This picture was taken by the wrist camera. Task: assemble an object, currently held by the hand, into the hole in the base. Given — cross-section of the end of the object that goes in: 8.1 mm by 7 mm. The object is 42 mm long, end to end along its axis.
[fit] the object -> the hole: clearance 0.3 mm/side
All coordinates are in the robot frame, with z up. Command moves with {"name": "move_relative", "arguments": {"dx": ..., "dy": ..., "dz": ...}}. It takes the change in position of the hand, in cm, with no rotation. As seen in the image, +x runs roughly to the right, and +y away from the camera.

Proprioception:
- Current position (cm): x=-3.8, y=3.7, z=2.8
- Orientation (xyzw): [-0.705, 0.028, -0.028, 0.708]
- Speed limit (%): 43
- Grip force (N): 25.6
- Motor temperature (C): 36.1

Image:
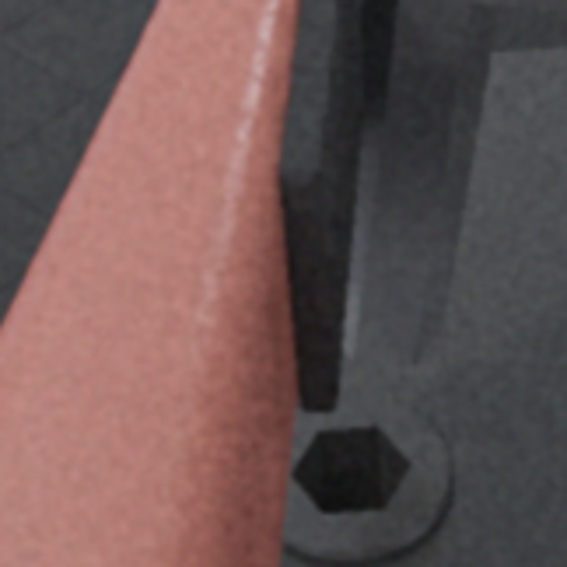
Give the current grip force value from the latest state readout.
25.6 N
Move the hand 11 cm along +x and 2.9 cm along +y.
{"name": "move_relative", "arguments": {"dx": 11.0, "dy": 2.9, "dz": 0.0}}
